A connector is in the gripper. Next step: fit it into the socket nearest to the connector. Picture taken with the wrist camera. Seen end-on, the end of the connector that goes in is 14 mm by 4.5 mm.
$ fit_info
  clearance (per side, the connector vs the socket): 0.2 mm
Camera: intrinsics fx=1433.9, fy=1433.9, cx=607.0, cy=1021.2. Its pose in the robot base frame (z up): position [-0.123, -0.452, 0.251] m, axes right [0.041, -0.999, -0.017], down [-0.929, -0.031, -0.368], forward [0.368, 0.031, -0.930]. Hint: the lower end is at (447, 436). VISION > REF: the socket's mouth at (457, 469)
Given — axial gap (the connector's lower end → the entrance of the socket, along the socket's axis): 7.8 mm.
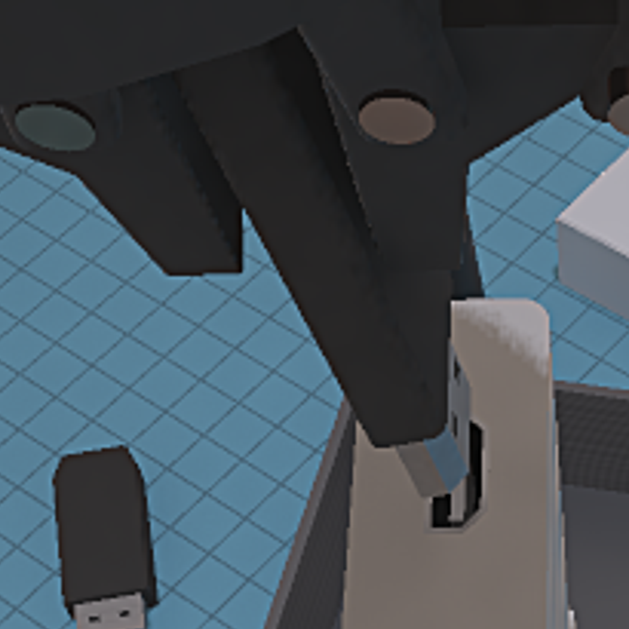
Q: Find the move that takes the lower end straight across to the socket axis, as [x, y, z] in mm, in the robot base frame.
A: [3.1, 0.2, 0.0]
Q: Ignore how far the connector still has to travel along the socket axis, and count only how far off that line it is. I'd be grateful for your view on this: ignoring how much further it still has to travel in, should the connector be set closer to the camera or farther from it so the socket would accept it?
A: farther
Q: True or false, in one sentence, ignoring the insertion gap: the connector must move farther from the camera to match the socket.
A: True, it must move farther from the camera.
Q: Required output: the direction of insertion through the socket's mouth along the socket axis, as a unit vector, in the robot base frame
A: [0.00, 0.00, -1.00]
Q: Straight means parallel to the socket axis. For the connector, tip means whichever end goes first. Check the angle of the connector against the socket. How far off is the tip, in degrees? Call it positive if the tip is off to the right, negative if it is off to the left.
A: +12.4°
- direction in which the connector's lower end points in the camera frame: [0.23, 0.33, 0.91]
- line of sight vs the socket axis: 43.1 degrees
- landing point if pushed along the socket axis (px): (457, 495)
